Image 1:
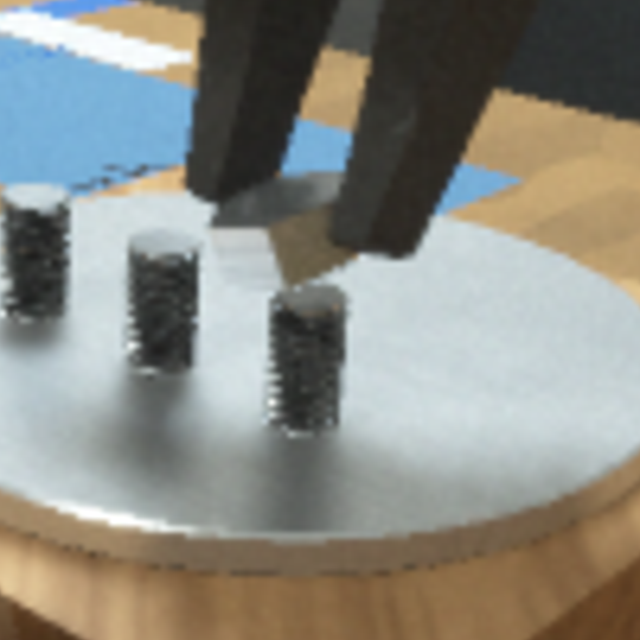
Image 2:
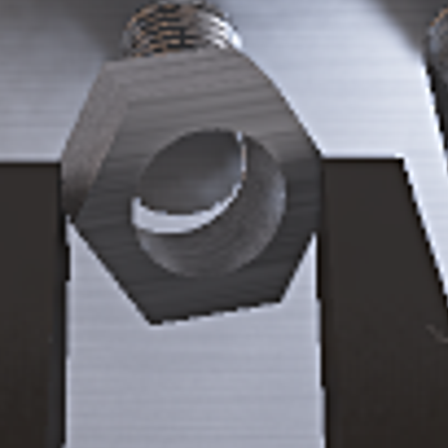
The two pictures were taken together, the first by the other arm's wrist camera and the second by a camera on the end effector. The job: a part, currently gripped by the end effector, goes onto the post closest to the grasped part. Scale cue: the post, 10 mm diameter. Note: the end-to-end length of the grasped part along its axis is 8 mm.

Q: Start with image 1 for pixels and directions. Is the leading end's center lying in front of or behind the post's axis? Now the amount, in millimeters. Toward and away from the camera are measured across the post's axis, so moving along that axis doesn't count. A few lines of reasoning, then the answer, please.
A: Image 1: leading end at (297, 262), post at (309, 294)
Image 2: leading end at (175, 163), post at (180, 163)
Let g be the gap along the axis, d the offset away from image 1's camera, and s the offset to the right in image 1
s ≈ -1.7 mm
In image 1 it looks 3.7 mm out along the axis: 0.92 g + 0.38 d = 3.7
In image 2 it looks -0.4 mm across the axis (right is positive): 0.62 d - 0.78 s = -0.4
Solving: g = 5.2 mm, d = -2.8 mm
Answer: in front, 2.8 mm
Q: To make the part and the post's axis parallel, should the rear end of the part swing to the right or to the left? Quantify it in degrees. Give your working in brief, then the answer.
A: Leading end at (297, 262)
10 mm back along its center line: (273, 188)
If it were straight, that would be at (302, 185)
The difference has a component of 28.1 px to the left
At about 8.43 px/mm, that's 28.1 / 8.43 = 3.3 mm
Its rear end leans asin(3.3 / 10) = 19° that way, so its leading end points to the right
Answer: right, 19°
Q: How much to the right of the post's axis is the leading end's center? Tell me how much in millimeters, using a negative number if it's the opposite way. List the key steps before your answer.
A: Leading end at (297, 262), post at (309, 294)
Gap along the axis ≈ 5.1 mm
Pushed straight on, it lands at (295, 301)
Its miss has a component of 13.9 px to the left
Scale that way ≈ 8.22 px/mm
Offset = 13.9 / 8.22 = 1.7 mm
Answer: -1.7
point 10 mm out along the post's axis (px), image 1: (314, 218)
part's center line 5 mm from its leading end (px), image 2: (195, 186)
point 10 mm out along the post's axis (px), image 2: (181, 239)
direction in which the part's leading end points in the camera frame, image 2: [-0.27, -0.41, 0.87]
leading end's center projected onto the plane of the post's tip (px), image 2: (175, 125)
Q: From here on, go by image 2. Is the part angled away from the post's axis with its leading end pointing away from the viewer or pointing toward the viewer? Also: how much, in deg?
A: away, 12°
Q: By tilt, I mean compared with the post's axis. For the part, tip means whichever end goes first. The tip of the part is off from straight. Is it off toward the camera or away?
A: away
